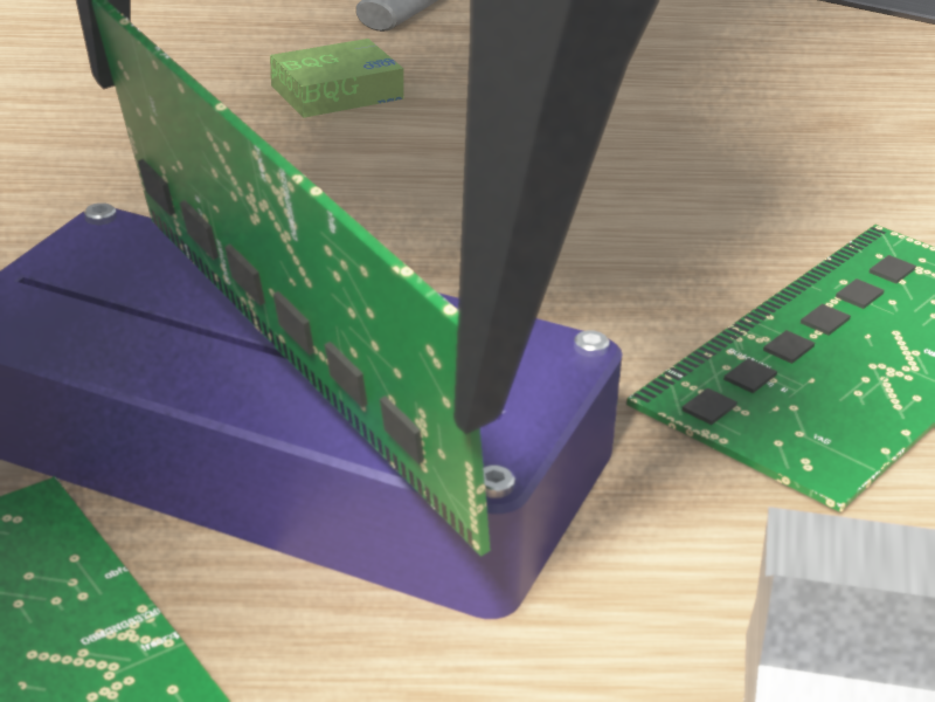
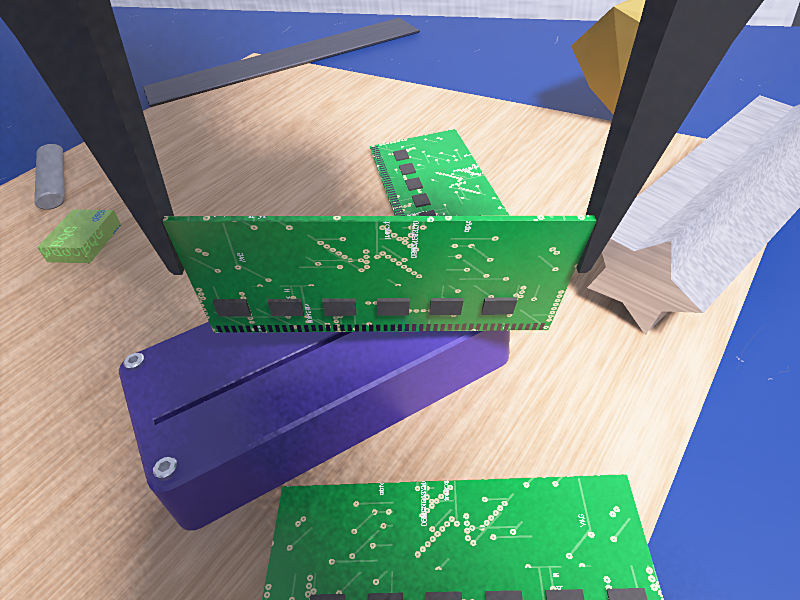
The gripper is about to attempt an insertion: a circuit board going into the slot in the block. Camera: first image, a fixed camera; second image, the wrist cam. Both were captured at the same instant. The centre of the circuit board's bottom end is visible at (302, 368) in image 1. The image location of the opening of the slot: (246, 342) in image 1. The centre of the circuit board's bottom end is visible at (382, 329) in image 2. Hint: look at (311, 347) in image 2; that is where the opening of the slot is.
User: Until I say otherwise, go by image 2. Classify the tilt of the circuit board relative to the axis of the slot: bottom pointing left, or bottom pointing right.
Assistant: left

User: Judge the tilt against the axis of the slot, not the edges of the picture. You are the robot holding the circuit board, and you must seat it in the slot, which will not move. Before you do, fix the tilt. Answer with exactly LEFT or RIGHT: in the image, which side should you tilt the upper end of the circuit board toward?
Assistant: LEFT
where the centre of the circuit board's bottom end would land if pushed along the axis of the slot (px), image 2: (386, 348)
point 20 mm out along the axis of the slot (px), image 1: (241, 241)

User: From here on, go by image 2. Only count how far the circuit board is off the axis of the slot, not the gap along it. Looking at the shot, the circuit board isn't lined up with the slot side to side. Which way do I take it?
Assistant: Left
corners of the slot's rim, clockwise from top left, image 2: (160, 415), (437, 286), (440, 289), (162, 420)
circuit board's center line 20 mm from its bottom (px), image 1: (284, 277)
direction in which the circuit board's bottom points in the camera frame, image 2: [-0.02, 0.57, 0.82]
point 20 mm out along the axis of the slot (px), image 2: (296, 299)

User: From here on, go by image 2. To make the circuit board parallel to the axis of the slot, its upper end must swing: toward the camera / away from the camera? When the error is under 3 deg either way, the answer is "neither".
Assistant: away

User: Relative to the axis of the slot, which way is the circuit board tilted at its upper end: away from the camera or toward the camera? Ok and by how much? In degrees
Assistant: 13 deg toward

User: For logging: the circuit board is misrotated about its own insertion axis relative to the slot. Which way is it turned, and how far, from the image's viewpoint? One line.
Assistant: clockwise 29 degrees

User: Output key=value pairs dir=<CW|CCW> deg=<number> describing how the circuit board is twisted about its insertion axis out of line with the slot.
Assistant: dir=CW deg=29

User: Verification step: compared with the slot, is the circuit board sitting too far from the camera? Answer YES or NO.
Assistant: NO

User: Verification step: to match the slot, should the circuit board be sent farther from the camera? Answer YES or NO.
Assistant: YES
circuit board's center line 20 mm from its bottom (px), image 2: (382, 288)
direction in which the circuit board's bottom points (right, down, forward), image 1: [0.06, 0.69, 0.72]
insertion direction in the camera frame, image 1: [-0.03, 0.83, 0.55]
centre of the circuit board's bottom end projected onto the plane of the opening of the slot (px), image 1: (304, 411)

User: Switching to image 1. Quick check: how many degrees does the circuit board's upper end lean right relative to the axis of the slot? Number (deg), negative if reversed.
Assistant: -7

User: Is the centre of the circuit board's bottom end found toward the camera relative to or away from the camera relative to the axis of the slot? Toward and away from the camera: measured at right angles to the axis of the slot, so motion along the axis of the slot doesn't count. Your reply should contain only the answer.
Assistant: toward

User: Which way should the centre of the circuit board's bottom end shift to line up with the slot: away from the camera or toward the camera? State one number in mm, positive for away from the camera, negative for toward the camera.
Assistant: 20.9
